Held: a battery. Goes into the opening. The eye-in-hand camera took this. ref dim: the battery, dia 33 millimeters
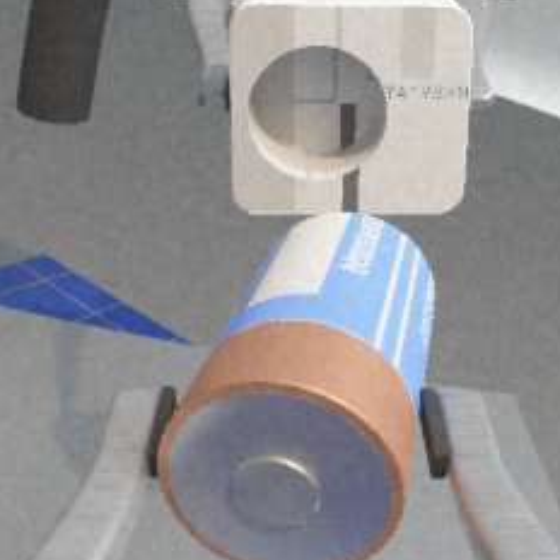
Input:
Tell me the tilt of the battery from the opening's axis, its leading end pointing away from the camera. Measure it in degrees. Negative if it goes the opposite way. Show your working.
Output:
Leading end at (347, 293)
50 mm back along its center line: (294, 442)
If it were straight, that would be at (364, 463)
The difference has a component of 21.3 px closer to the camera
At about 5.46 px/mm, that's 21.3 / 5.46 = 3.9 mm
Its tail end leans asin(3.9 / 50) = 4° that way, so its leading end points farther from the camera
Answer: 4
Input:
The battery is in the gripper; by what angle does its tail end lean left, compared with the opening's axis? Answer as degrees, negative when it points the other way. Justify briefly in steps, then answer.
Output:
Leading end at (347, 293)
50 mm back along its center line: (294, 442)
If it were straight, that would be at (364, 463)
The difference has a component of 68.1 px left
At about 7.17 px/mm, that's 68.1 / 7.17 = 9.5 mm
Its tail end leans asin(9.5 / 50) = 11° that way, so its leading end points right
Answer: 11
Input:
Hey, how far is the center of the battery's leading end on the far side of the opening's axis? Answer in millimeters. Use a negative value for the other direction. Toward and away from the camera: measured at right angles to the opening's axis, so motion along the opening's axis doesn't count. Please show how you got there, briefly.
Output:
Leading end at (347, 293), opening at (317, 114)
Gap along the axis ≈ 55.3 mm
Pushed straight in, it lands at (336, 183)
Its miss has a component of 71.0 px farther from the camera
Scale that way ≈ 3.91 px/mm
Offset = 71.0 / 3.91 = 18.2 mm
Answer: 18.2
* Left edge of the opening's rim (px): (247, 120)
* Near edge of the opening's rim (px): (311, 46)
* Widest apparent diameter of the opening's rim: 140 px
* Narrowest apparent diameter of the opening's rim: 133 px
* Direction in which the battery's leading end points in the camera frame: [0.19, -0.25, 0.95]
